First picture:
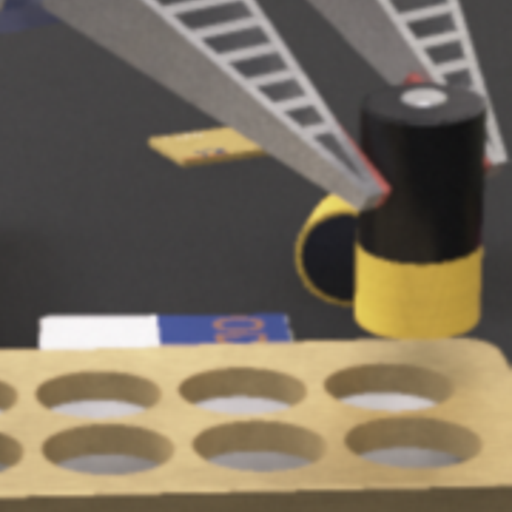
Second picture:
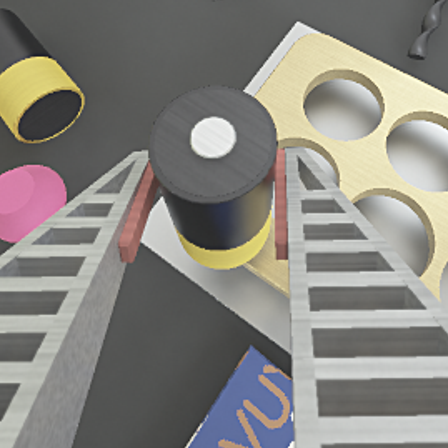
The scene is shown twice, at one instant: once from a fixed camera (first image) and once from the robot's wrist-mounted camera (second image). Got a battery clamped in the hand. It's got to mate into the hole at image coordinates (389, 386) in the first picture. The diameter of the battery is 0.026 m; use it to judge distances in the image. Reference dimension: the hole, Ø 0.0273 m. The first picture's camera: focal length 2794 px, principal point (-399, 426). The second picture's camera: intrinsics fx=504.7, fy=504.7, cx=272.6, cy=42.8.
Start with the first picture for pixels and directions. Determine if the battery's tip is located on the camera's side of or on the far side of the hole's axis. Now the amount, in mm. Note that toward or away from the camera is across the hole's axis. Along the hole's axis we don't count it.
Far side, 24.4 mm
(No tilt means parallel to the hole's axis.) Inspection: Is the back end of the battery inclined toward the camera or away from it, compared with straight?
The back end is inclined 4° toward the camera.
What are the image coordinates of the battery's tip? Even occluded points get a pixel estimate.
(416, 317)
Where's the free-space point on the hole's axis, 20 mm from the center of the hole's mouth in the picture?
(392, 298)
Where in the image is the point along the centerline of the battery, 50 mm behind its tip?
(423, 102)
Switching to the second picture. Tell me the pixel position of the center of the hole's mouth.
(295, 178)
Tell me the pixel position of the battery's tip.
(224, 220)
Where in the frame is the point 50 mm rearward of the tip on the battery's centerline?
(213, 139)
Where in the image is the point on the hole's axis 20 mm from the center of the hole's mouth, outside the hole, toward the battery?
(296, 152)
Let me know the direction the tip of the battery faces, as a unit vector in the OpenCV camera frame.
[-0.03, 0.60, 0.80]
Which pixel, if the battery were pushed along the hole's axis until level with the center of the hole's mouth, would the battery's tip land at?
(226, 226)
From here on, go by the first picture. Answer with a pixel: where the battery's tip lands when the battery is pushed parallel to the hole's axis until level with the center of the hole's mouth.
(415, 346)
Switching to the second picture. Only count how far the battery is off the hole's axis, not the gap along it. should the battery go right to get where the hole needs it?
yes
